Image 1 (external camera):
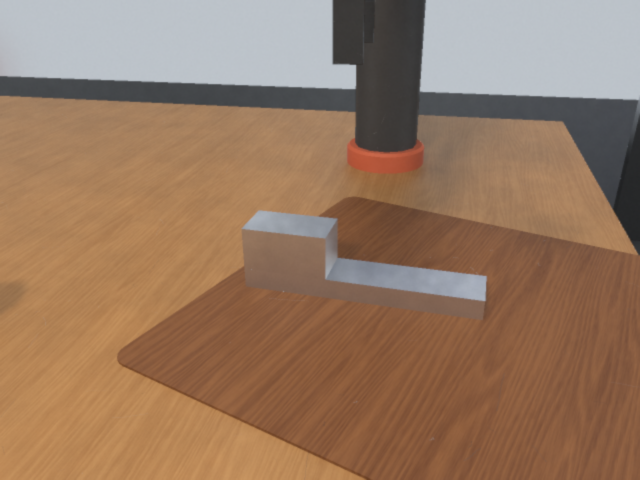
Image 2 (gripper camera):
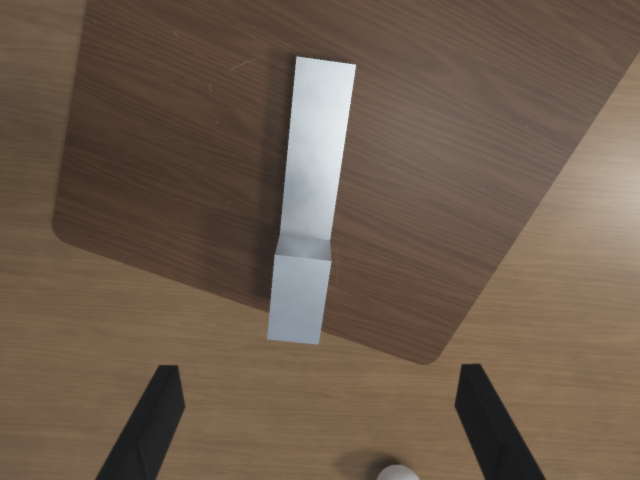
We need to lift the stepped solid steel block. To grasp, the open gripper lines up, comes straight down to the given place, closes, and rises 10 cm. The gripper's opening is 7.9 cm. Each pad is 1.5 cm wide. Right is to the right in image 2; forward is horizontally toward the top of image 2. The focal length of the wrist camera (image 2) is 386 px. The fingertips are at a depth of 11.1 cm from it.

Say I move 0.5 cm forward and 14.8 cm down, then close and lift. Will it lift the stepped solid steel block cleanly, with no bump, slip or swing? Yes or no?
No

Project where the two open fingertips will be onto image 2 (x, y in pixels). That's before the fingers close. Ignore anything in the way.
(257, 209) and (381, 208)

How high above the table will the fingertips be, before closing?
1.7 cm

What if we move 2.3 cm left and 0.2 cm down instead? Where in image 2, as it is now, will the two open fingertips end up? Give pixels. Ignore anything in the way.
(106, 383) and (377, 382)

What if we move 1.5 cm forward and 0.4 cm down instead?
(179, 332) and (460, 331)

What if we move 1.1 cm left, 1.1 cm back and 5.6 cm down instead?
(202, 311) and (385, 310)

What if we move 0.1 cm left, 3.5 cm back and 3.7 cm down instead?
(221, 386) and (414, 385)
